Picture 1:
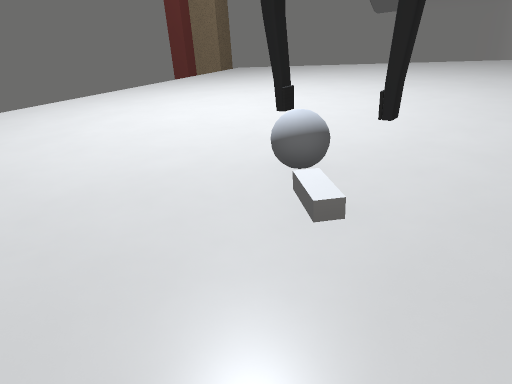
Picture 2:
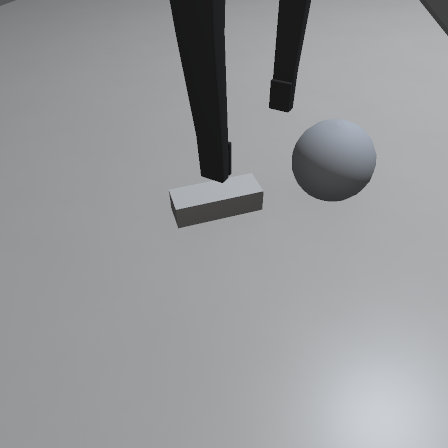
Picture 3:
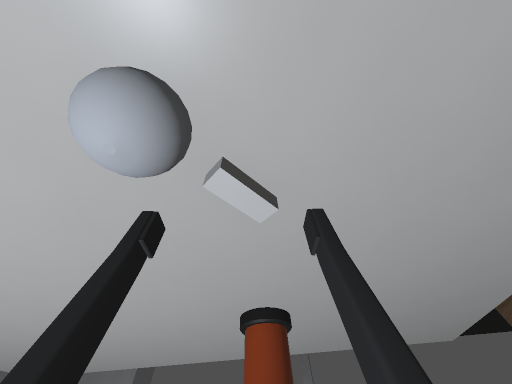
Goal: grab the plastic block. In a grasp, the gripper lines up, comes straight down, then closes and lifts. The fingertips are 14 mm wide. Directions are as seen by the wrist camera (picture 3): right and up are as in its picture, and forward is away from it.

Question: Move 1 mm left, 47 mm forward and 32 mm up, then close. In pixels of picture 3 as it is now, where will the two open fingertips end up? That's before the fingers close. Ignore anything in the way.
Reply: (190, 170) and (289, 169)

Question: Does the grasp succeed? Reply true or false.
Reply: false

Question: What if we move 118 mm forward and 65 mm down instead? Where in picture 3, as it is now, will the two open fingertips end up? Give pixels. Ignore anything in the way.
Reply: (212, 262) and (279, 261)

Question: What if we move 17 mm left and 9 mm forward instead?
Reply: (140, 217) and (271, 215)
